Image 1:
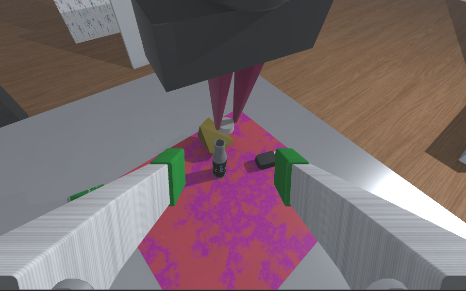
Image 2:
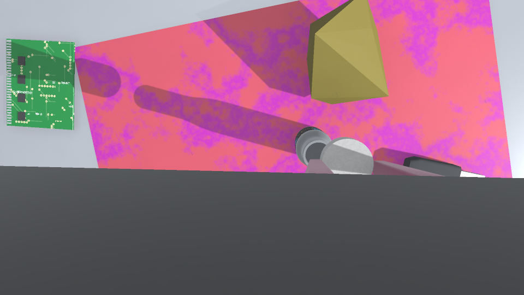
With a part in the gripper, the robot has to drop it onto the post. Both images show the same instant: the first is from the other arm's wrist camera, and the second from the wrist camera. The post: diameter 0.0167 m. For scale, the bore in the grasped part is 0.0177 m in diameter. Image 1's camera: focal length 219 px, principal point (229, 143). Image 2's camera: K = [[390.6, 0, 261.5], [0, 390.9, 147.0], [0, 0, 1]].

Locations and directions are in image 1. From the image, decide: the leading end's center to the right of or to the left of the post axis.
Right
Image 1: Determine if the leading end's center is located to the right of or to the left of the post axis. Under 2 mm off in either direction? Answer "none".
Right
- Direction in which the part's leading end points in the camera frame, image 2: [0.07, -0.10, 0.99]
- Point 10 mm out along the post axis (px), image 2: (319, 157)
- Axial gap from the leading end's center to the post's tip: 25.0 mm
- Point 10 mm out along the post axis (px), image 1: (219, 138)
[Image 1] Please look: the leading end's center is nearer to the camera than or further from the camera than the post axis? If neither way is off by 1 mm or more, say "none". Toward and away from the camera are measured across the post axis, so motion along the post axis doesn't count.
Further
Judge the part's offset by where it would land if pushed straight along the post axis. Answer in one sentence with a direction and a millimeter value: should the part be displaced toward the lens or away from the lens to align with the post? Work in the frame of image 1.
It should be displaced 5.5 mm toward the lens.
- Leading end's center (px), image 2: (344, 160)
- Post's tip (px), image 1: (219, 142)
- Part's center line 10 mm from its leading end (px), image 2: (347, 163)
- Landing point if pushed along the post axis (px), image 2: (337, 154)
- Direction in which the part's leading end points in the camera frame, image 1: [-0.04, 0.62, 0.78]
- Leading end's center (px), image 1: (225, 128)
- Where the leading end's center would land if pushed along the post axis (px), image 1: (225, 140)
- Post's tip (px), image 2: (318, 155)
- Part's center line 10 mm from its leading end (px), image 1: (226, 123)
